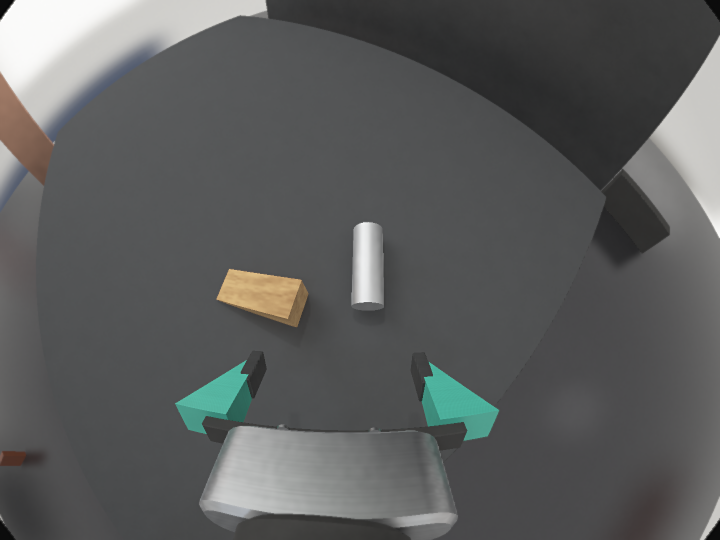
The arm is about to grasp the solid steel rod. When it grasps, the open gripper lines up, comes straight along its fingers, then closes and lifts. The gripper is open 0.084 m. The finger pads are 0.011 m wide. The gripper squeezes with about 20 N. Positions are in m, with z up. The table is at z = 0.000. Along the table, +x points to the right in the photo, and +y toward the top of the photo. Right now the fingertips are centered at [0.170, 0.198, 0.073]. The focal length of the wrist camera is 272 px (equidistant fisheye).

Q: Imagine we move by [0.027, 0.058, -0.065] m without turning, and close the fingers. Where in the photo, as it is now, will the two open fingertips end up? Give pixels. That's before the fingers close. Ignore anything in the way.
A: [325, 298] and [423, 297]

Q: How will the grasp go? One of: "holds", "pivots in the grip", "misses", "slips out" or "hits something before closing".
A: holds

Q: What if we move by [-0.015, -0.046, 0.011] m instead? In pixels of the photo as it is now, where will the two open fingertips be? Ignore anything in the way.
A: [232, 436] and [388, 445]

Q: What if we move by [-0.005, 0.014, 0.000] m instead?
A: [259, 336] and [401, 338]

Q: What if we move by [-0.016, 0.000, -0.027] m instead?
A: [255, 361] and [379, 365]

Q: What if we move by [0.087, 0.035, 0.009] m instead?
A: [416, 301] and [535, 296]
